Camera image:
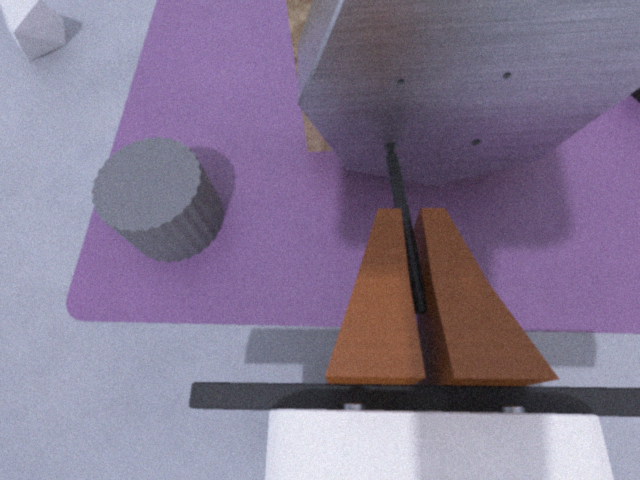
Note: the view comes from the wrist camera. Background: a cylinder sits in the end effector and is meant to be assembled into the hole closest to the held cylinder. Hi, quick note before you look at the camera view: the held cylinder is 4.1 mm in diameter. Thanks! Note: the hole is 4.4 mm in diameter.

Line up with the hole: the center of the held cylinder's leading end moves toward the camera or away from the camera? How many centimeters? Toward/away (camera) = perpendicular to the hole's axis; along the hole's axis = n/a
toward, 0.07 cm
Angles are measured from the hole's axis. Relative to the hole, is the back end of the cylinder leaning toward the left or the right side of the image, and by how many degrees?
Toward the right side, 4 degrees
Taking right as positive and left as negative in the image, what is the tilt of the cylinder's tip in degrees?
-4°
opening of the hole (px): (390, 146)
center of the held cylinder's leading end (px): (390, 151)
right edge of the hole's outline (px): (397, 145)
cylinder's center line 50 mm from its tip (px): (420, 303)
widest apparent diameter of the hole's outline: 14 px
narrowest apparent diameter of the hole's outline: 8 px
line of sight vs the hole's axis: 53 degrees
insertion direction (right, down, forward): [-0.02, -0.91, 0.41]
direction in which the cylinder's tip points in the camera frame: [-0.09, -0.91, 0.41]
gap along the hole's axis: 0.14 cm
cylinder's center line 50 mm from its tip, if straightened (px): (407, 303)
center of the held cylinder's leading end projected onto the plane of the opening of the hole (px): (390, 148)
